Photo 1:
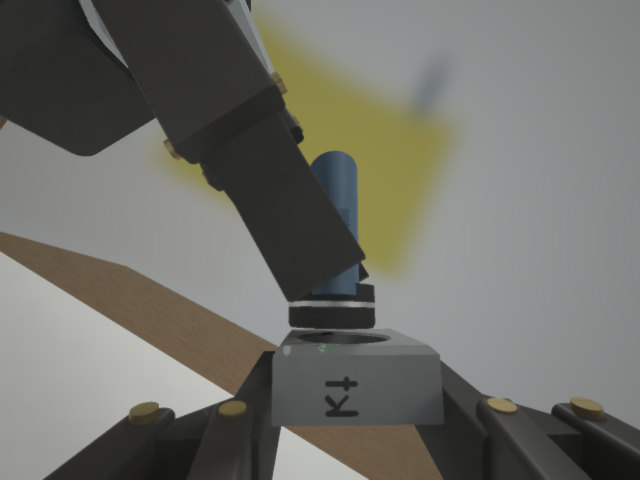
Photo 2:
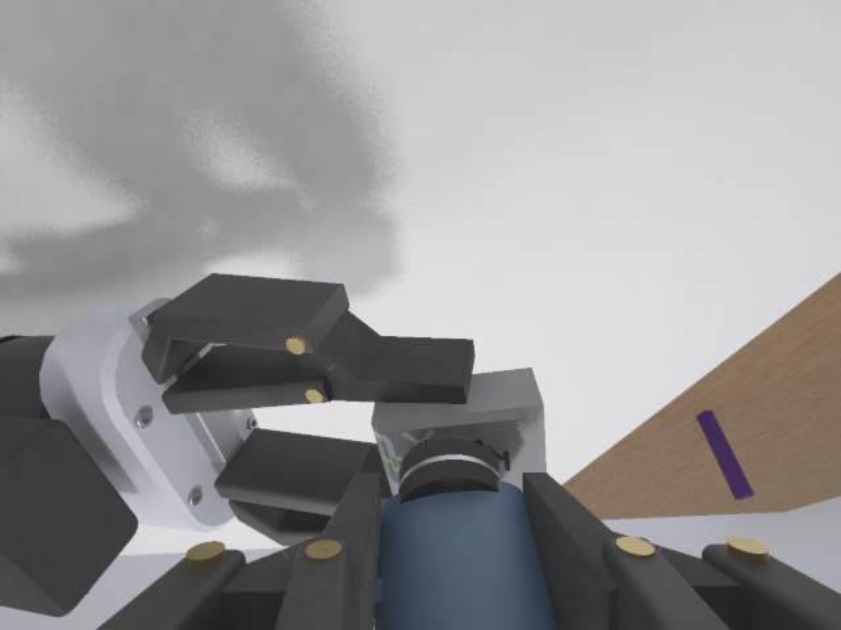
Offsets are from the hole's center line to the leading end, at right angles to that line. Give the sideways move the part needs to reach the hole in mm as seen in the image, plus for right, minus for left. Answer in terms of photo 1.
+3.2 mm

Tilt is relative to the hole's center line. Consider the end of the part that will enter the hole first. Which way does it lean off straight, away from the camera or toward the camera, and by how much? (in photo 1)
Toward the camera, 3°

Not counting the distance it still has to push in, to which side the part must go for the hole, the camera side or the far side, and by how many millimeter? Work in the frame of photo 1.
To the far side, 0.6 mm.
